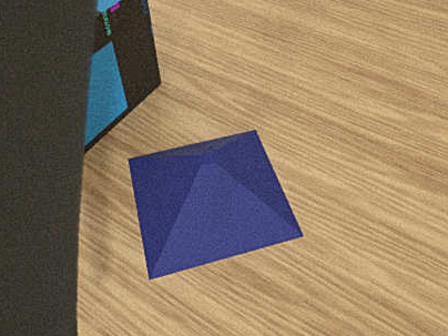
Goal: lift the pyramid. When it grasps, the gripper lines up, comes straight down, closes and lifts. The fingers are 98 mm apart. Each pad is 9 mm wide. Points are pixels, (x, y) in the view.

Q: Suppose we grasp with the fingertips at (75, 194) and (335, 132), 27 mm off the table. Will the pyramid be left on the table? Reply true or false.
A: true
